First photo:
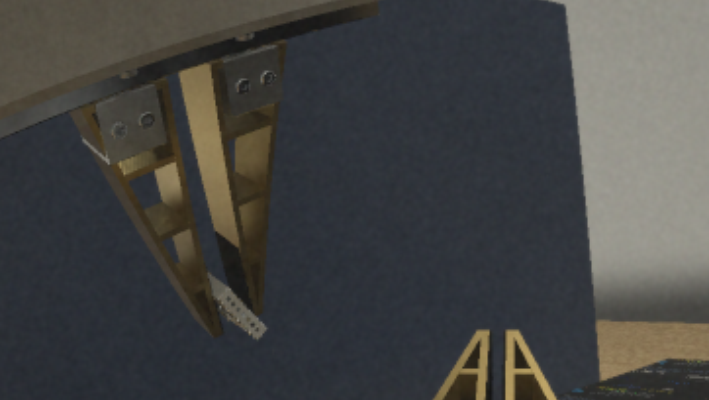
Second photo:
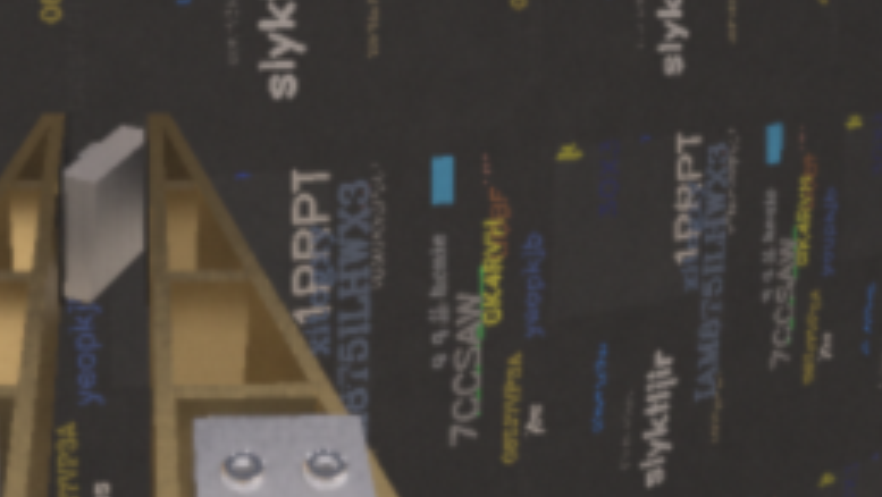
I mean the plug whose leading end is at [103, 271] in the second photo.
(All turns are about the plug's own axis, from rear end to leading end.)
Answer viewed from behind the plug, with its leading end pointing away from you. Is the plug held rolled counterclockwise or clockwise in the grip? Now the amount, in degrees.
Clockwise, 23°
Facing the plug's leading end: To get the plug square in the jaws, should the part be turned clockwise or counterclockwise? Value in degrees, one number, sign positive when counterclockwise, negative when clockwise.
-23
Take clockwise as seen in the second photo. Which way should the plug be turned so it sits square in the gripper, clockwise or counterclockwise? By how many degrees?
Counterclockwise, 23°
